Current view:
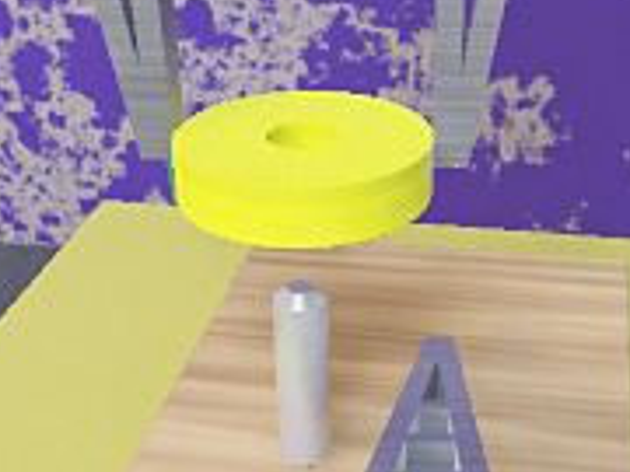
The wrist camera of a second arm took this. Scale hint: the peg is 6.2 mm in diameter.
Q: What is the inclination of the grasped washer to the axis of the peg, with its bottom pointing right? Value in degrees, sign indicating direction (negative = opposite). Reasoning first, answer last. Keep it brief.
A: Bottom at x=305, y=192
10 mm back along its center line: x=301, y=102
If it were straight, that would be at x=302, y=102
The difference has a component of 0.9 px left
At about 9.79 px/mm, that's 0.9 / 9.79 = 0.1 mm
Its rear end leans asin(0.1 / 10) = 1° that way, so its bottom points right
So: 1
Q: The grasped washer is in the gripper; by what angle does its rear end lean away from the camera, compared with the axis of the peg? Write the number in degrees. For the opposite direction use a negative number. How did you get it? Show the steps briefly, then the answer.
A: If it were straight, the grasped washer would be seen about 66° from end-on
It's seen about 66° from end-on
Its rear end leans 66 - 66 = 0°
So: 0
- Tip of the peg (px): x=300, y=286
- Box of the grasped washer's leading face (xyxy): [178, 145, 431, 250]
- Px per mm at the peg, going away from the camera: 4.2
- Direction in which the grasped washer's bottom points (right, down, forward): [0.01, 0.84, 0.54]
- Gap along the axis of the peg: 11.9 mm
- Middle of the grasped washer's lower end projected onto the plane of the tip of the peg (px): x=307, y=291
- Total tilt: 1°
